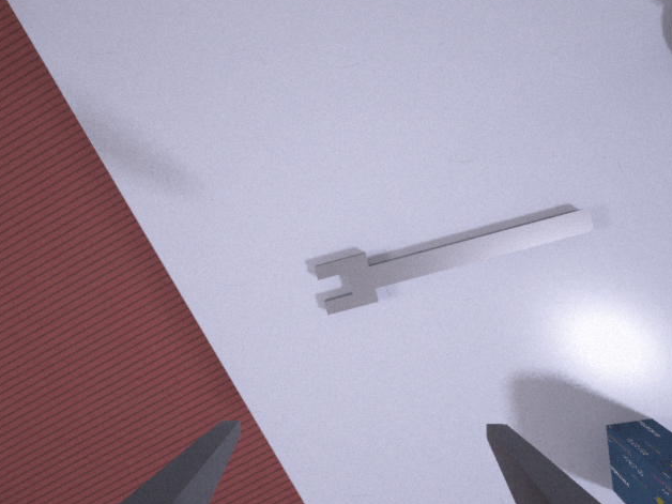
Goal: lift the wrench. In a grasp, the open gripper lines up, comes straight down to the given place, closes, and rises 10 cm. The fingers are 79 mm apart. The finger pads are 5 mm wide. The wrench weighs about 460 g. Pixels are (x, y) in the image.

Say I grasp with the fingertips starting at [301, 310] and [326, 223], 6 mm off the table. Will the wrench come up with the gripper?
No
